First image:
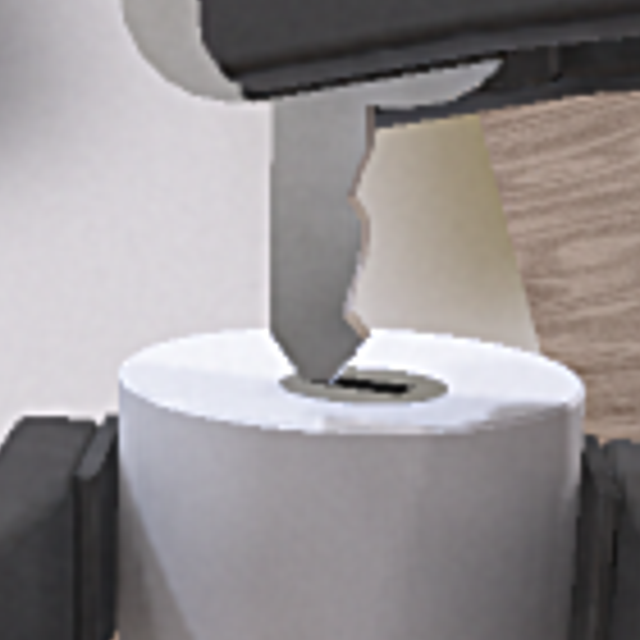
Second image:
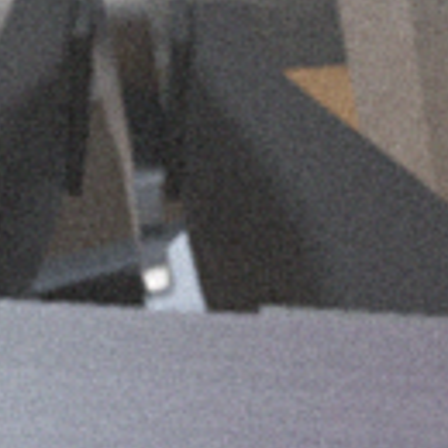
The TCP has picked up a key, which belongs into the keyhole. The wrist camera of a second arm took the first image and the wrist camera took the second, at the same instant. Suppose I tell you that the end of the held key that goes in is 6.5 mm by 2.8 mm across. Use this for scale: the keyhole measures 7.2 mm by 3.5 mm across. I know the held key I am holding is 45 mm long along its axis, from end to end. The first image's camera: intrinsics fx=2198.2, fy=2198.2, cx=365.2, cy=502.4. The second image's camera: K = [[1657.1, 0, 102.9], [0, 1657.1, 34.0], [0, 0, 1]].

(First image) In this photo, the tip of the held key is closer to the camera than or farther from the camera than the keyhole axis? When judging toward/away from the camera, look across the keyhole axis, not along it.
Closer

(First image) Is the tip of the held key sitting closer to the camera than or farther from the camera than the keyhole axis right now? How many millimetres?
Closer, 11.3 mm

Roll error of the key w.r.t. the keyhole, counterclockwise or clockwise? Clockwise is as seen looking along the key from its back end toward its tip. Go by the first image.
Counterclockwise

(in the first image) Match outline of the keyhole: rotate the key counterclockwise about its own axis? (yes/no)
No

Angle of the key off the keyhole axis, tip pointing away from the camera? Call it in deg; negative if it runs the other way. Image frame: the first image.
-2.0

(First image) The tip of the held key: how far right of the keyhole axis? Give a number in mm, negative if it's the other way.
-3.0

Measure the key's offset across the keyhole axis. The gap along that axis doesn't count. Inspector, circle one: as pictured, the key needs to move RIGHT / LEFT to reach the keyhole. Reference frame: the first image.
Right

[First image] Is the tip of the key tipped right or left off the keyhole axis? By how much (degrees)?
Right, 1.4 deg

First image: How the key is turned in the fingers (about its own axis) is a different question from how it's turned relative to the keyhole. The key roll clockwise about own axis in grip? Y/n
No
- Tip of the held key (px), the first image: (321, 378)
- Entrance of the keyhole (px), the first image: (363, 385)
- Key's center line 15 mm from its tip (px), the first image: (323, 155)
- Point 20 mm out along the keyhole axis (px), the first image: (374, 109)
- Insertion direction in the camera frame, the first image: [-0.04, 0.96, 0.27]
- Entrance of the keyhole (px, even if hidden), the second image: (269, 293)
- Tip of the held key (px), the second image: (160, 293)
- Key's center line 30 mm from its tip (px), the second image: (119, 46)
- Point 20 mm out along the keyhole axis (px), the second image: (244, 137)
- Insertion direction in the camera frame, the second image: [0.17, 0.87, 0.45]
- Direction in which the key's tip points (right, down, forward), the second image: [0.15, 0.89, 0.42]
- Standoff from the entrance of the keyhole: 2.9 mm
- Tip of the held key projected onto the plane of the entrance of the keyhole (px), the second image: (164, 315)
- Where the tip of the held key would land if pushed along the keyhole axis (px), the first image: (319, 420)

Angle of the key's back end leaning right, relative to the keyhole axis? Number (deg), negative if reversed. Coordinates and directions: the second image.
1.4

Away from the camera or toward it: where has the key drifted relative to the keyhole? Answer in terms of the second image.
Toward it

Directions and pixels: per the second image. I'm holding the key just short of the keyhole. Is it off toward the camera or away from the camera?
It's off toward the camera.
